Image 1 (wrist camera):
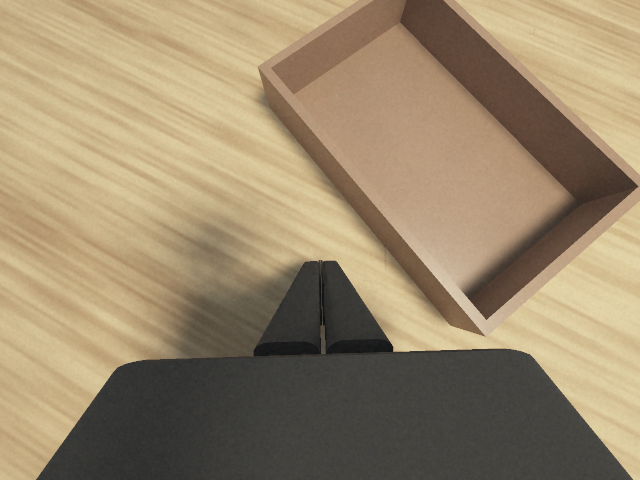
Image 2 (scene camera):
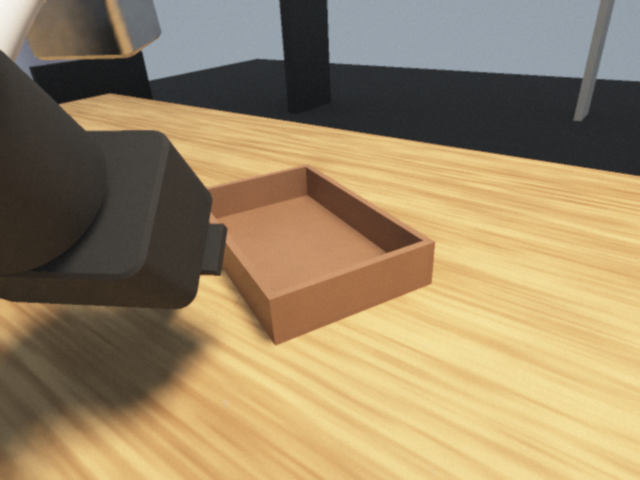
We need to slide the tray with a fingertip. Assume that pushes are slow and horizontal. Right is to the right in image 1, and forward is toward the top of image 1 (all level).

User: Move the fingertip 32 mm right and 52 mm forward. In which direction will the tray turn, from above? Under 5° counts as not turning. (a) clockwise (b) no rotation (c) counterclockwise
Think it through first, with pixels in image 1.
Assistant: The push goes from (320, 264) to (392, 149).
In image 1, it goes mostly up.
The center of mass is at (428, 147). Projected to the push's height, it's at (431, 143).
The push's line passes left of the center of mass.
Pushing up, left of the center of mass, turns it clockwise.
Answer: a
